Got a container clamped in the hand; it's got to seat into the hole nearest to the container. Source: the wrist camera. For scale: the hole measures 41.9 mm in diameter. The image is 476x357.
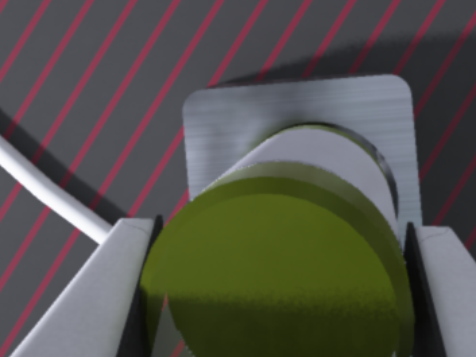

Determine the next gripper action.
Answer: Swing the container's tail end 7 degrees right, pivoting on its leading end. Shift the container 1 mm down in the image. Then push it straight in.
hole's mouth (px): (316, 203)
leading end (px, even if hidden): (312, 200)
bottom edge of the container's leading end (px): (312, 269)
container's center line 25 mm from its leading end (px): (303, 226)
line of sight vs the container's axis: 13 degrees
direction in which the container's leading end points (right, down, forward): [0.15, 0.01, 0.99]

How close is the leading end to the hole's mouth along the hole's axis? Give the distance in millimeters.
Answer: Hard to tell when looking along the axis: probably 0 to 17 mm. A look from the side would settle it.
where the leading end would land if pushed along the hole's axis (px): (312, 198)
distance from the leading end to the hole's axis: 2 mm
